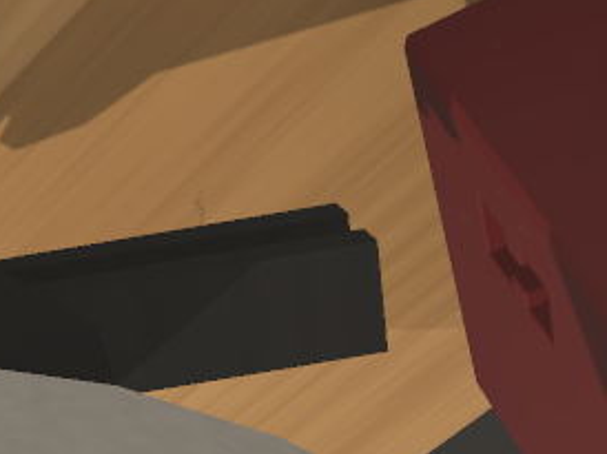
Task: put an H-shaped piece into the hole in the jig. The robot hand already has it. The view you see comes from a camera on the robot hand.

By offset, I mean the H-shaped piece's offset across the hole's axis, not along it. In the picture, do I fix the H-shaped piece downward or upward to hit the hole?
Fix it downward in the picture.
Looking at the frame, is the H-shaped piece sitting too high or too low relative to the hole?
Too high
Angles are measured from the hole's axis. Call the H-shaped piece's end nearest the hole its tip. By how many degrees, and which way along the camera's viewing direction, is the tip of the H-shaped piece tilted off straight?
11° away from the camera
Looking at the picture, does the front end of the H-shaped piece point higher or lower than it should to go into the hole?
lower
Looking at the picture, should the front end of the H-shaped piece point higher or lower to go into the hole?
higher
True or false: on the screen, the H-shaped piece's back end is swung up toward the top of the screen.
True
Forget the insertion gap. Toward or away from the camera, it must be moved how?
Away from the camera
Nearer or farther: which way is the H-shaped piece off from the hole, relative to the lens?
Nearer
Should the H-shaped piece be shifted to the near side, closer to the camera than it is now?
No
